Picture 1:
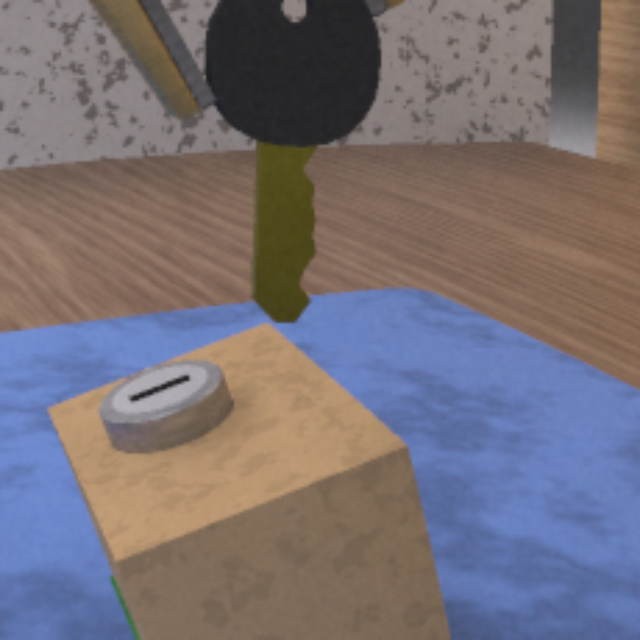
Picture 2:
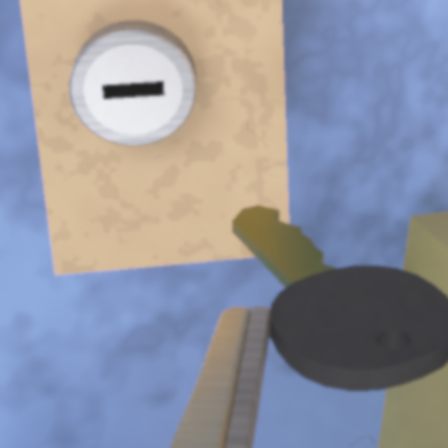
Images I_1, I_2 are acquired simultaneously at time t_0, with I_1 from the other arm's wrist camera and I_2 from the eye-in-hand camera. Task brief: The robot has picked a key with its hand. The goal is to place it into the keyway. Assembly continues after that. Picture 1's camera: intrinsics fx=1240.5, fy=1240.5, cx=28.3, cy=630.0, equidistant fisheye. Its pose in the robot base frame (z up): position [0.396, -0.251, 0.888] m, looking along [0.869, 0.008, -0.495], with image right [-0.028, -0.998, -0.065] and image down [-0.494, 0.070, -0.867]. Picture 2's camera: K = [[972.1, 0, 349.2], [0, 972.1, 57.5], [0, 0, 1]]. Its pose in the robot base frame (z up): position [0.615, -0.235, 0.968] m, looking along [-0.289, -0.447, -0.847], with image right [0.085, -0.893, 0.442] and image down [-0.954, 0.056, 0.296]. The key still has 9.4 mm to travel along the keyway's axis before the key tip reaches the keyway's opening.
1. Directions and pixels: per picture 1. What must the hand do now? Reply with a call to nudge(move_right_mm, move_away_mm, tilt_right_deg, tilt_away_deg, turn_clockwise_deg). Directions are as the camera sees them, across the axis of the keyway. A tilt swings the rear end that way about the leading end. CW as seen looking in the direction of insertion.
nudge(-19.0, 14.2, -20, -5, -1)
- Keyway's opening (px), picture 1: x=159, y=388
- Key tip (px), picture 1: x=283, y=321
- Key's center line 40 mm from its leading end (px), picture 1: x=294, y=12
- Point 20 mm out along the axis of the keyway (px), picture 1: x=114, y=262
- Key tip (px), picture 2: x=250, y=212
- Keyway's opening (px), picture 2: x=133, y=90
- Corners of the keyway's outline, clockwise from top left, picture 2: x=101, y=84, x=163, y=80, x=165, y=95, x=102, y=99
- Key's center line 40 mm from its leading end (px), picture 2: x=390, y=347
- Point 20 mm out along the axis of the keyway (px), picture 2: x=126, y=144
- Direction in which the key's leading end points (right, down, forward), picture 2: [-0.49, -0.26, 0.83]
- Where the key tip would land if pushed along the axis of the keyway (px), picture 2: x=246, y=184
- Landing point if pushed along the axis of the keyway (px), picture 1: x=302, y=385
